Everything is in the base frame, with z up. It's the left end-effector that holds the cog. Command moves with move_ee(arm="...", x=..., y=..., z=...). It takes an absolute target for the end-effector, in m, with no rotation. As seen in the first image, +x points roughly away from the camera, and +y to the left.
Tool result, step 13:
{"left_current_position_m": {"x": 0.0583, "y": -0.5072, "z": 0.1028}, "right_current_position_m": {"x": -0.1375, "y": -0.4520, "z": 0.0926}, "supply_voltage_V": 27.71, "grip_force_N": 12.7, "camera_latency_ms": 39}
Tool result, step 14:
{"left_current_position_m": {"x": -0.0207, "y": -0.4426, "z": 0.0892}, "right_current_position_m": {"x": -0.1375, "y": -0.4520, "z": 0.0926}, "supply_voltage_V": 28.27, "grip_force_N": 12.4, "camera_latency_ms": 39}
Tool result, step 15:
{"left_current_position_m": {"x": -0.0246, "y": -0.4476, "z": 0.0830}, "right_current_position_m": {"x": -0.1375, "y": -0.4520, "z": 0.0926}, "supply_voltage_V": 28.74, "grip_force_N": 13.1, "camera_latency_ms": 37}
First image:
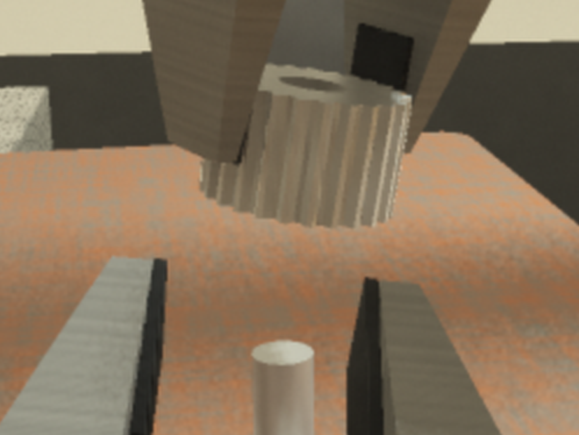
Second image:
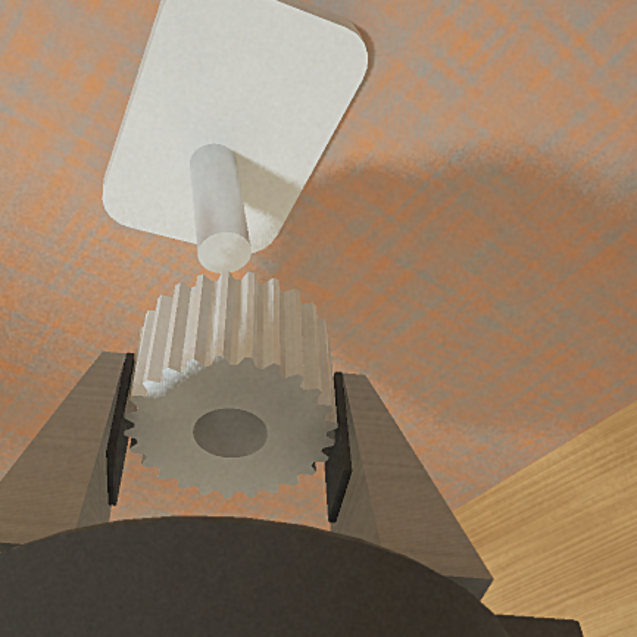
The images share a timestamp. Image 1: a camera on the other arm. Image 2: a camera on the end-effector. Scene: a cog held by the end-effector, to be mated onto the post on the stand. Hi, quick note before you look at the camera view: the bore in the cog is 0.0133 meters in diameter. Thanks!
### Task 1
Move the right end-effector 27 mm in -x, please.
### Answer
move_ee(arm="right", x=-0.1645, y=-0.4520, z=0.0926)
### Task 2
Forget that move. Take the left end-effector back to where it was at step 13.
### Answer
move_ee(arm="left", x=0.0583, y=-0.5072, z=0.1028)
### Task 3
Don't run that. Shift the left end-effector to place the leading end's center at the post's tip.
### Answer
move_ee(arm="left", x=-0.0228, y=-0.4444, z=0.0504)
